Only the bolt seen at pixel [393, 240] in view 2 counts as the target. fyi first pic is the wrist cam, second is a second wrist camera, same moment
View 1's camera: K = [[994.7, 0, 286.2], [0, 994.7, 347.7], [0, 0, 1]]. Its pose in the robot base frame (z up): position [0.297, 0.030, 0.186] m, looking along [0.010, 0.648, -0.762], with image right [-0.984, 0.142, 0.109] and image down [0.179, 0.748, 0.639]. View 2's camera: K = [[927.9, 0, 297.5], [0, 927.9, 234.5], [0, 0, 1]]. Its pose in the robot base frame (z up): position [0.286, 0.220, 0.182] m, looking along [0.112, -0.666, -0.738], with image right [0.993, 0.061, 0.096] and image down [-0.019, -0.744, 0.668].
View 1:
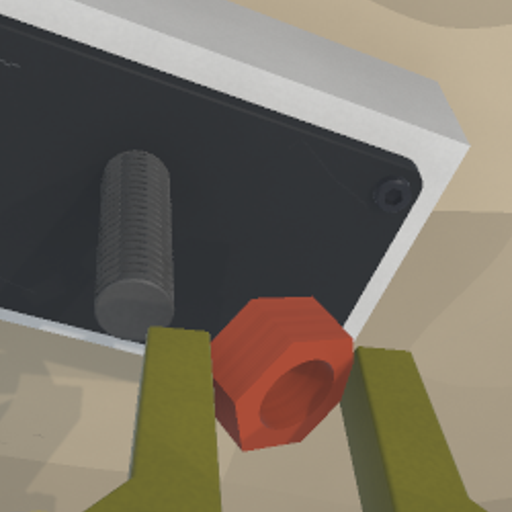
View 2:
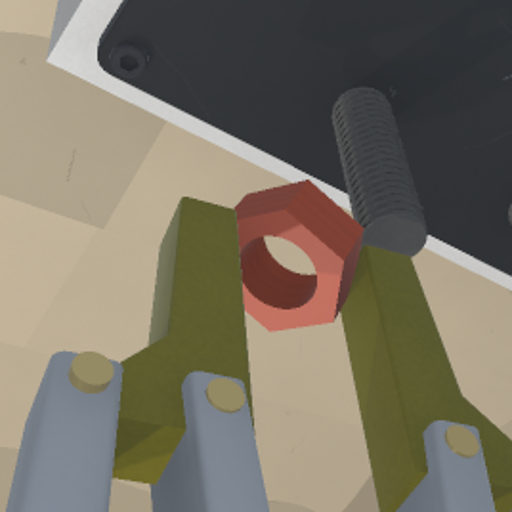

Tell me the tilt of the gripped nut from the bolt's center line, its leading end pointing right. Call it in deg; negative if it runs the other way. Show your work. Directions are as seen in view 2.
Leading end at [300, 240]
10 mm back along its center line: [277, 272]
If it were straight, that would be at [307, 285]
The difference has a component of 26.3 px left
At about 6.75 px/mm, that's 26.3 / 6.75 = 3.9 mm
Its rear end leans asin(3.9 / 10) = 23° that way, so its leading end points right
Answer: 23
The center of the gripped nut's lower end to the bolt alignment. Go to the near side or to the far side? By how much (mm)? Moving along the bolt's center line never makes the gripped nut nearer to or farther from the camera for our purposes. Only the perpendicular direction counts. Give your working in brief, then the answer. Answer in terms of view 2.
View 2: leading end at [300, 240], bolt at [393, 240]
View 1: leading end at [257, 350], bolt at [134, 312]
Let g be the gap along the axis, d the offset away from view 2's camera, and s the offset to the right in view 2
s ≈ -14.7 mm
In view 2 it looks -3.6 mm out along the axis: 0.69 g + 0.72 d + 0.05 s = -3.6
In view 1 it looks 5.2 mm out along the axis: 0.61 g - 0.7 d + 0.38 s = 5.2
Solving: g = 6.2 mm, d = -10.0 mm
Answer: 10.0 mm to the far side
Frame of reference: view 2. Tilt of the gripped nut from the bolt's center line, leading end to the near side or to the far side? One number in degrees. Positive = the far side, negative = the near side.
17
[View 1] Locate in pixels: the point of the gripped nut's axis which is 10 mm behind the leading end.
[296, 394]
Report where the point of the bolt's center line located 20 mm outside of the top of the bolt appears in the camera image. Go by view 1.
[133, 406]
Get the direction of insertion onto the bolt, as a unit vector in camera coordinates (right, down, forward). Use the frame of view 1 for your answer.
[-0.11, -0.64, 0.76]
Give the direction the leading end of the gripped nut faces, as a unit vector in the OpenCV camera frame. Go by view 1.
[-0.55, -0.61, 0.57]
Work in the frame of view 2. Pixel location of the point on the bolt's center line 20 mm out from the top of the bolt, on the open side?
[416, 329]
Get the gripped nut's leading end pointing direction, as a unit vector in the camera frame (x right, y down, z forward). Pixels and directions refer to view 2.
[0.34, -0.48, 0.81]
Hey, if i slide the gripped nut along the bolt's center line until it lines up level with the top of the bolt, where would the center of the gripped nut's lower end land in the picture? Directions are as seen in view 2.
[297, 214]
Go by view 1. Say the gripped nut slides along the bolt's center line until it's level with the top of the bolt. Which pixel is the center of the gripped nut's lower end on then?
[254, 323]
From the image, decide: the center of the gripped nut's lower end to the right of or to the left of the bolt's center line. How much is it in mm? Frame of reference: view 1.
17.5 mm right
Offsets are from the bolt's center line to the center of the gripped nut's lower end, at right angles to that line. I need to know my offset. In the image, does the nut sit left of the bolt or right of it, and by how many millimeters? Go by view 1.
Right of it, 17.5 mm
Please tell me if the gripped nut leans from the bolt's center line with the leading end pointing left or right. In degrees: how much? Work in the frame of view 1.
28° left
